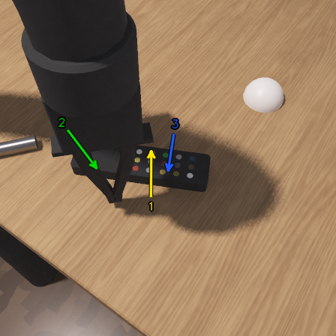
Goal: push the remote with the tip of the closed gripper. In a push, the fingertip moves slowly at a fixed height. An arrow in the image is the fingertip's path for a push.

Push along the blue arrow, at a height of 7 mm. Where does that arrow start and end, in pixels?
From (173, 134) to (168, 170)

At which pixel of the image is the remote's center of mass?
(141, 164)

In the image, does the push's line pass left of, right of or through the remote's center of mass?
Right of it

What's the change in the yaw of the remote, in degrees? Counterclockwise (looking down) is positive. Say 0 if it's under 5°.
-19
